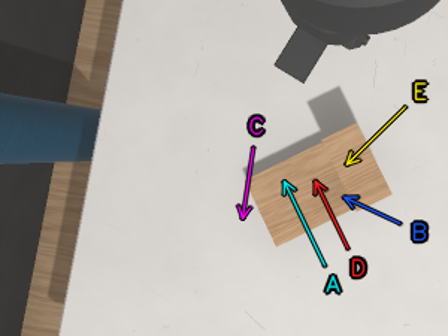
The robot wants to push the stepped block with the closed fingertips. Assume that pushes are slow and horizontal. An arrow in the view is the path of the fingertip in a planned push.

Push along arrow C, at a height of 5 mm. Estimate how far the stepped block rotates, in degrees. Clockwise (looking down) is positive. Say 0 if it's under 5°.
-23
